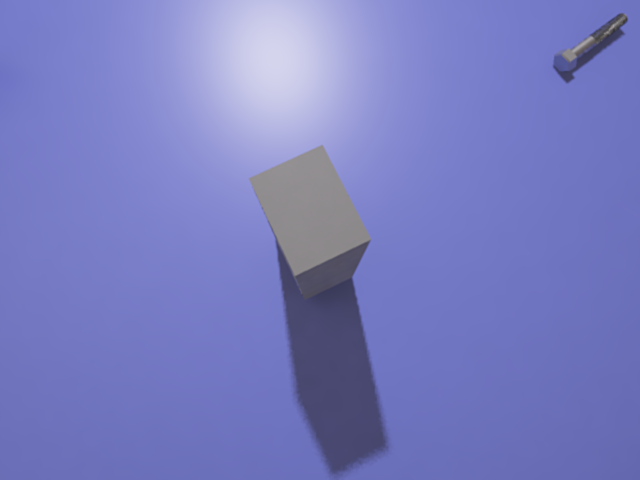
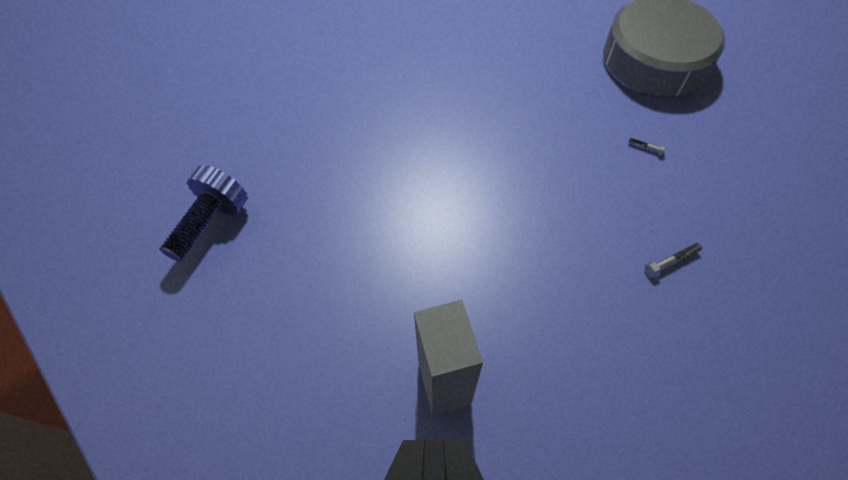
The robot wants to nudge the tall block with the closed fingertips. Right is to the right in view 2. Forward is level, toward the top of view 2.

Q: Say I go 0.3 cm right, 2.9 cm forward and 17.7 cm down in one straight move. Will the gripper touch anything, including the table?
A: Yes
